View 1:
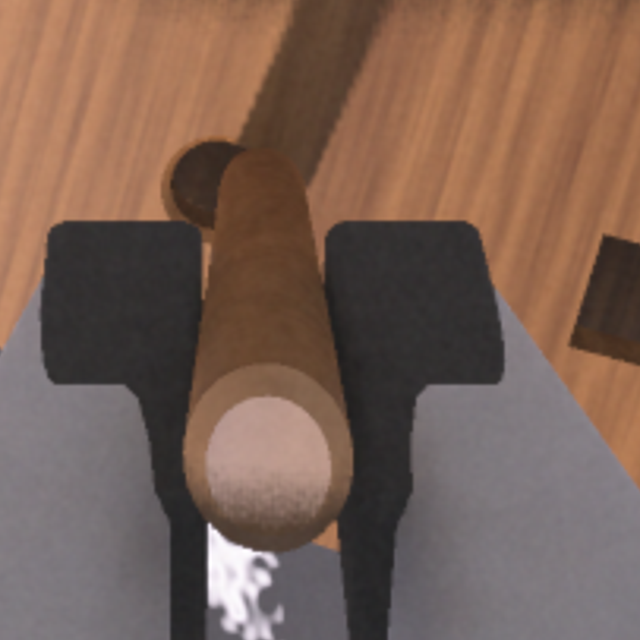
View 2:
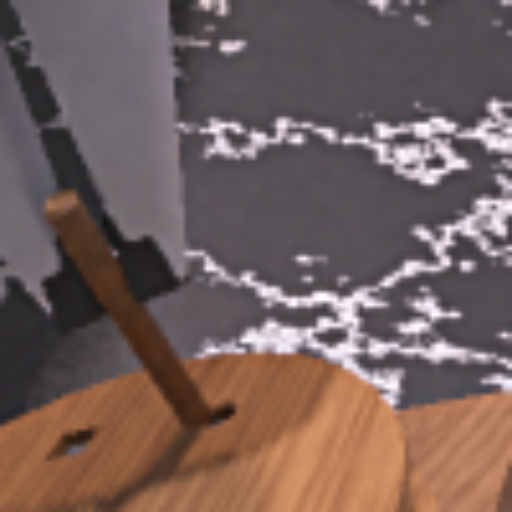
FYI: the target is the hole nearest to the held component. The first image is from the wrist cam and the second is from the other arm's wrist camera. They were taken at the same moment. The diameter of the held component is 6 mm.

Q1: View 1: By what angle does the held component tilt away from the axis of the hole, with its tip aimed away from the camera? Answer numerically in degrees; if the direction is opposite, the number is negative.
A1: 19
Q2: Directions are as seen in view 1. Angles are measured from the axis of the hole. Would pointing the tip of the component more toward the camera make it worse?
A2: No
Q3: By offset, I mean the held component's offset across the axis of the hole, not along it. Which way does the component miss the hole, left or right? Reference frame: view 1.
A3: right
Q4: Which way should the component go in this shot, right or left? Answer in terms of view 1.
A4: It should go left.
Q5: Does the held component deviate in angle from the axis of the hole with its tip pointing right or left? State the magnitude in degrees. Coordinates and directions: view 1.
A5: right, 1 deg
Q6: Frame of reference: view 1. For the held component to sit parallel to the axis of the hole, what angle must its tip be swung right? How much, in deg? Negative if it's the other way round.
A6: -1
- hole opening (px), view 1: (217, 190)
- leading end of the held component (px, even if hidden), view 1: (262, 191)
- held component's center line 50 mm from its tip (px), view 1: (267, 435)
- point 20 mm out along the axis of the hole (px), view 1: (223, 373)
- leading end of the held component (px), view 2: (197, 418)
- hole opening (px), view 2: (215, 415)
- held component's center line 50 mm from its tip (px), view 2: (66, 215)
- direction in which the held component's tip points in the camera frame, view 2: [0.46, 0.66, 0.59]
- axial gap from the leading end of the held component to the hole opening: 0.9 mm
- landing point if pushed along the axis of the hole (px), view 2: (199, 422)
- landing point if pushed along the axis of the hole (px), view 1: (261, 184)
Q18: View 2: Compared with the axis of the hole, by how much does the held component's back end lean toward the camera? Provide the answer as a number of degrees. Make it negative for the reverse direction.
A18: 19
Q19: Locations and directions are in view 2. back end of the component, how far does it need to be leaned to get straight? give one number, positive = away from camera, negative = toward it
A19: +19°
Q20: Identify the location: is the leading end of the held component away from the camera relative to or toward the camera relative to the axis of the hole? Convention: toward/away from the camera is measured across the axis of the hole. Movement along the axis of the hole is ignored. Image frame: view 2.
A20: away
